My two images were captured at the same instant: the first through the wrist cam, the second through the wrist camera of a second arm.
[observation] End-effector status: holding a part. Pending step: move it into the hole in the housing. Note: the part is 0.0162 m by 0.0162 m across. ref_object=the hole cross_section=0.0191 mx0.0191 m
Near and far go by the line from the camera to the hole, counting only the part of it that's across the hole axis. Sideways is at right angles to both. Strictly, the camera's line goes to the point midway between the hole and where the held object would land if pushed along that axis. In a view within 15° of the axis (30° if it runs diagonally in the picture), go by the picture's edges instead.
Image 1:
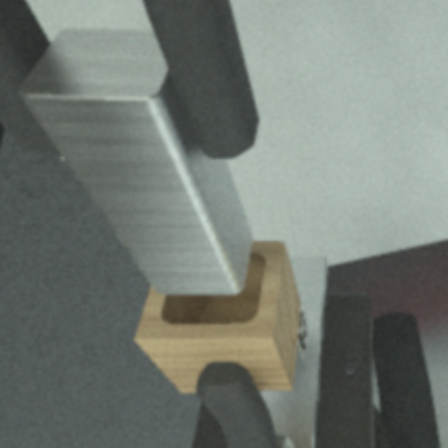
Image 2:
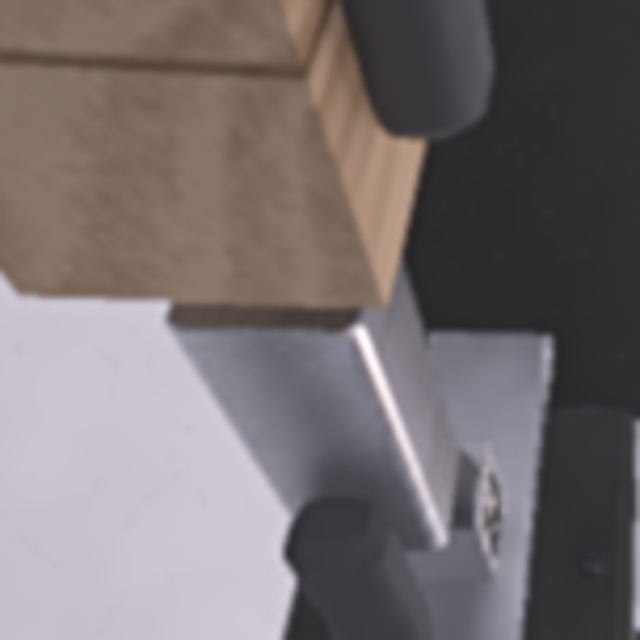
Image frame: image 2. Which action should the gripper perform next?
It's lined up and straight, so guide it straight in.
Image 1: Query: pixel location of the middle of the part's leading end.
(206, 262)
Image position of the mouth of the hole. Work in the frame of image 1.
(215, 286)
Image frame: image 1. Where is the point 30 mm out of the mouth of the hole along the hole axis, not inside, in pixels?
(151, 159)
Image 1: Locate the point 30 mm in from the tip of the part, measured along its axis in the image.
(132, 112)
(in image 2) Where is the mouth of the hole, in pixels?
(248, 187)
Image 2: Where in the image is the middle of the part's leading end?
(280, 264)
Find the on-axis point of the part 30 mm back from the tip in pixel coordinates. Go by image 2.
(371, 463)
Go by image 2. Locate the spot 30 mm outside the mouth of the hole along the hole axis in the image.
(353, 418)
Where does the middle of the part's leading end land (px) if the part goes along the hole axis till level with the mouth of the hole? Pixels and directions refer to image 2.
(248, 193)
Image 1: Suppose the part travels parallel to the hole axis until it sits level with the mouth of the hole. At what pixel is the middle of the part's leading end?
(218, 287)
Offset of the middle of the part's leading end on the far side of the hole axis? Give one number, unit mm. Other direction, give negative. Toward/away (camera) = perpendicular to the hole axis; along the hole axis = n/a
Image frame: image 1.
0
